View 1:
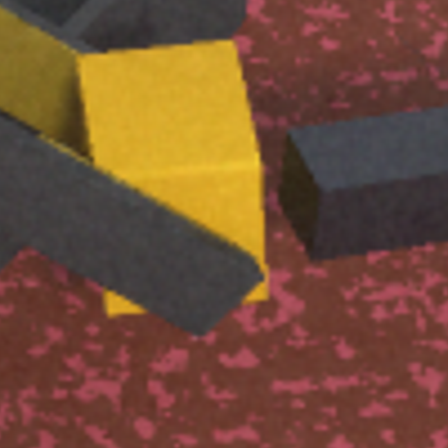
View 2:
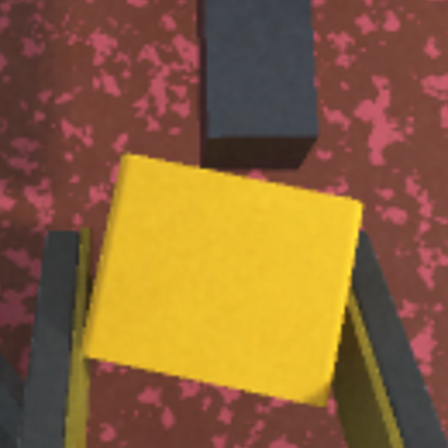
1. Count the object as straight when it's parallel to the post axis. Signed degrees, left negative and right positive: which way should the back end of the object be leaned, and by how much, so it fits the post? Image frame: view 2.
+13°

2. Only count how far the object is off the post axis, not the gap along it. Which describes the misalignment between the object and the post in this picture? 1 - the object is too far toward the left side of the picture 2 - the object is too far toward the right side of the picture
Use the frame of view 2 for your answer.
1

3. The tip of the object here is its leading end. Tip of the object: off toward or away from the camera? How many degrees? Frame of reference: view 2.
Toward, 6°

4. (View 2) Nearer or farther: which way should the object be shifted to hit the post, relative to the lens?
Farther
